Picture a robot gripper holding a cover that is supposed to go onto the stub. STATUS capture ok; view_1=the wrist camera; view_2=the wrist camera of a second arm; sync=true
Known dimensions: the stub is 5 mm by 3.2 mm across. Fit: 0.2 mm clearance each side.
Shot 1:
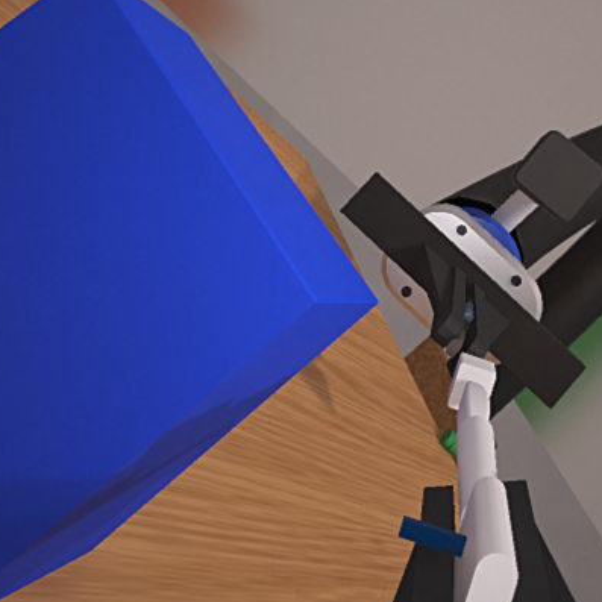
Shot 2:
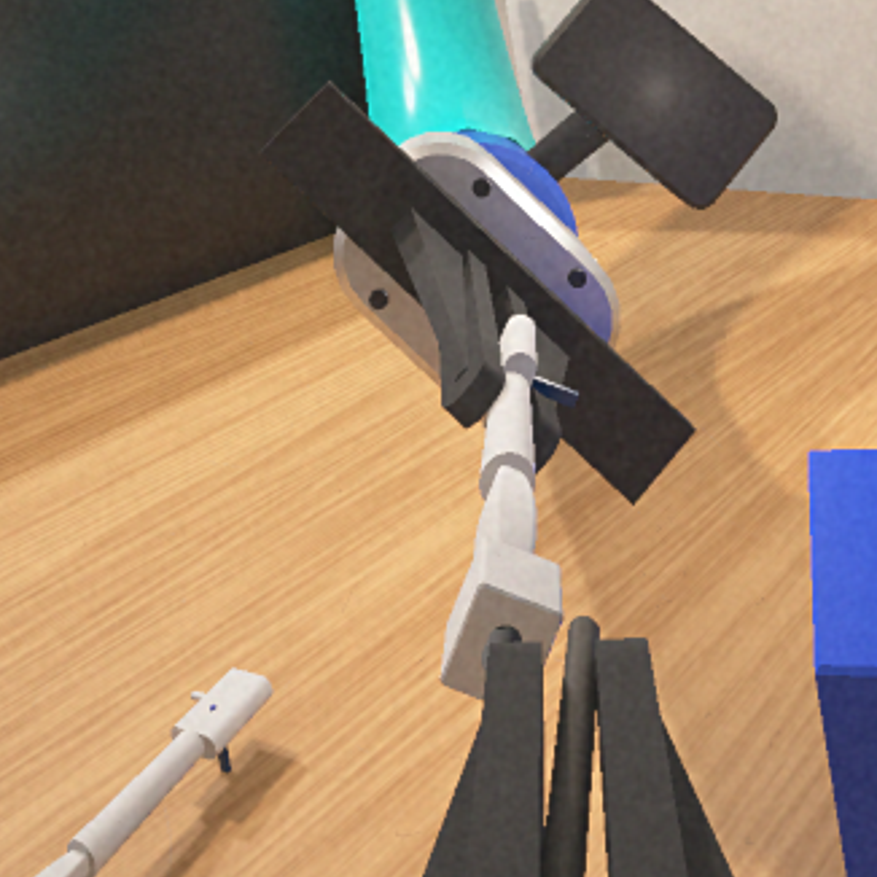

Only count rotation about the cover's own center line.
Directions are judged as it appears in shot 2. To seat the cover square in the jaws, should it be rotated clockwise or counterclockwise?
Clockwise

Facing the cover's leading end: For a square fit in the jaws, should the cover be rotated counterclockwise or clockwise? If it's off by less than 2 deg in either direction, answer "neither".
Clockwise

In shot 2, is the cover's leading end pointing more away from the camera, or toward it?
Toward

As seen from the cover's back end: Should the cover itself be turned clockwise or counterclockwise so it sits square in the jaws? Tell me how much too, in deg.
Counterclockwise, 21 deg
